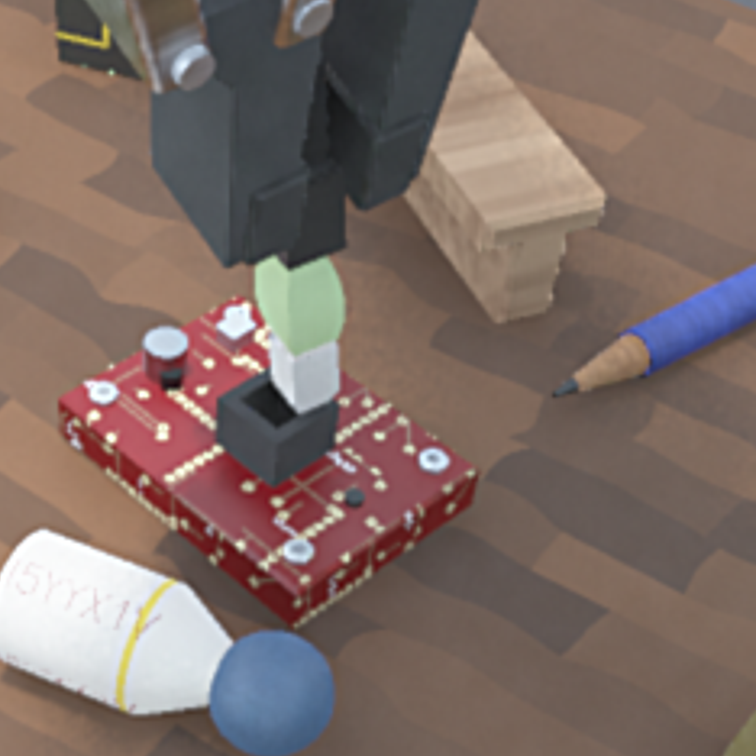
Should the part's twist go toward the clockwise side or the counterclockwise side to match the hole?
counterclockwise

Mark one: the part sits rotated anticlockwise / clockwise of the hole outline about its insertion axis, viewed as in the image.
clockwise

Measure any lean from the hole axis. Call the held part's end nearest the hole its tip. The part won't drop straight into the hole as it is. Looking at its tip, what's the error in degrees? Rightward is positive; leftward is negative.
+8°

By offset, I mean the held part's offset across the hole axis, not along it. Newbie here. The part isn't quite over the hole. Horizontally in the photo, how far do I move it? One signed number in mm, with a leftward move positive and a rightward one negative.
+4.4 mm

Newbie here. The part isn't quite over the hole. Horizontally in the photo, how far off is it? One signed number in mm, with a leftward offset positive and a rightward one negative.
-4.4 mm

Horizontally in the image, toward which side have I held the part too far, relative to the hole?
The right.
